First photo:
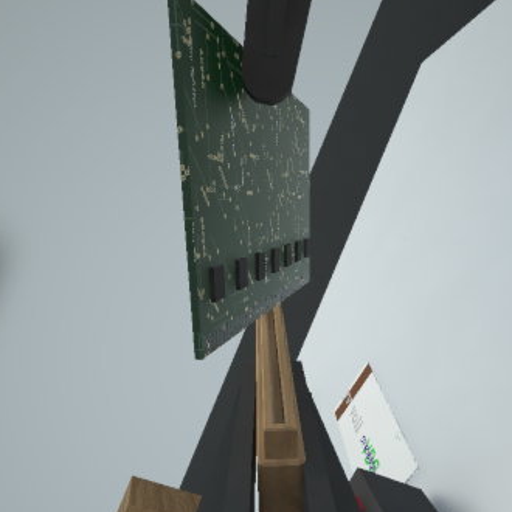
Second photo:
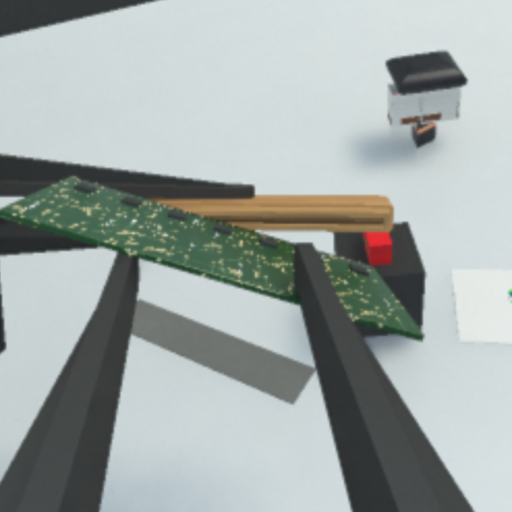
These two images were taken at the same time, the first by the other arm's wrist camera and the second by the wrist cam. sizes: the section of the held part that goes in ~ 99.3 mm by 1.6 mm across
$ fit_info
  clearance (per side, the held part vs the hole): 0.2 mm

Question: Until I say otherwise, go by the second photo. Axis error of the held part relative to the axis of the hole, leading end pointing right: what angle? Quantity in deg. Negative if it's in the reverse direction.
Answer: -8

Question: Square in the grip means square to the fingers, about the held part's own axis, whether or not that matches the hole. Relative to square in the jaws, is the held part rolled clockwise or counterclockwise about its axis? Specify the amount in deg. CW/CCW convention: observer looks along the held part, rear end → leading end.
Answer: 18° clockwise

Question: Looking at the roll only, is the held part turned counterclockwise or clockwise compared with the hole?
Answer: Clockwise

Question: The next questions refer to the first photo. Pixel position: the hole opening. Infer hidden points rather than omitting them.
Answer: (272, 328)

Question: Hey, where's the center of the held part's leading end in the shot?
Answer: (271, 307)

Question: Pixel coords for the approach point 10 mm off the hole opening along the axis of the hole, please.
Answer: (271, 295)

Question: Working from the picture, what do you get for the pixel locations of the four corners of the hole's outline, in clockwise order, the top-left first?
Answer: (265, 282), (270, 282), (284, 415), (274, 415)

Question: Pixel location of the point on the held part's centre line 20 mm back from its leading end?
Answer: (269, 235)

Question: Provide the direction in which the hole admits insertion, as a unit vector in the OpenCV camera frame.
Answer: [0.01, 0.91, 0.42]

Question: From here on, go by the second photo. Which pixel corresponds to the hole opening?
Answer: (225, 220)

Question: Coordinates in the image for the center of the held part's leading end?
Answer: (222, 224)

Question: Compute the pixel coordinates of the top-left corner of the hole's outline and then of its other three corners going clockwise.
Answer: (86, 215), (375, 219), (375, 225), (87, 221)

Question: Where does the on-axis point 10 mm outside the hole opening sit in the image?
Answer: (220, 226)

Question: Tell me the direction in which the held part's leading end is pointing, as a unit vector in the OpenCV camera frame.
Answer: [0.04, -0.23, 0.97]

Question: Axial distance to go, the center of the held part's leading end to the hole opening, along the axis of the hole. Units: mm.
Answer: 6.3 mm

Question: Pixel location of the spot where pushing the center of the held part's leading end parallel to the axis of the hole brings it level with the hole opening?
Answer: (225, 220)

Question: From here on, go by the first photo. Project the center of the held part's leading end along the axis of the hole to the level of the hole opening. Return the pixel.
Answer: (271, 328)

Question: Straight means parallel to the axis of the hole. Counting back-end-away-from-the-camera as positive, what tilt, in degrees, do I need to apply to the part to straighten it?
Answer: -8 degrees

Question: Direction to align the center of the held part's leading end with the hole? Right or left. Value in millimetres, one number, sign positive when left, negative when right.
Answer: 0.0
